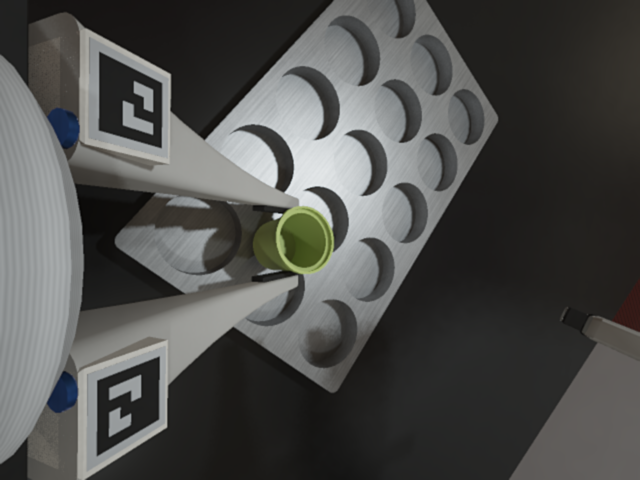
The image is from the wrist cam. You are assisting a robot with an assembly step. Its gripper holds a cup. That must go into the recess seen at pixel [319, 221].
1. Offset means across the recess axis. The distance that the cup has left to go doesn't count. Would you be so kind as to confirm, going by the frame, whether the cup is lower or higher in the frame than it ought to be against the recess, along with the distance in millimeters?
Lower, 11.9 mm
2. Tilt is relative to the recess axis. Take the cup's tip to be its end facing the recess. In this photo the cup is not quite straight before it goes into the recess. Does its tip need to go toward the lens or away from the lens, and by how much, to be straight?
Away from the lens, 7°
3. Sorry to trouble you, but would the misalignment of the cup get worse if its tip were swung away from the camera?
No
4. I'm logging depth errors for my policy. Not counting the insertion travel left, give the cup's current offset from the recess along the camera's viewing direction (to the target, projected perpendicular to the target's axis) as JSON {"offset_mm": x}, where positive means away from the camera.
{"offset_mm": -23.7}
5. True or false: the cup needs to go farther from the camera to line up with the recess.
True
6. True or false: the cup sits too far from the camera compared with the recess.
False
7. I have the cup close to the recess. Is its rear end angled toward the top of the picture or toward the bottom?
Top
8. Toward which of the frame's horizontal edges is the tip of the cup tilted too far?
Toward the bottom edge
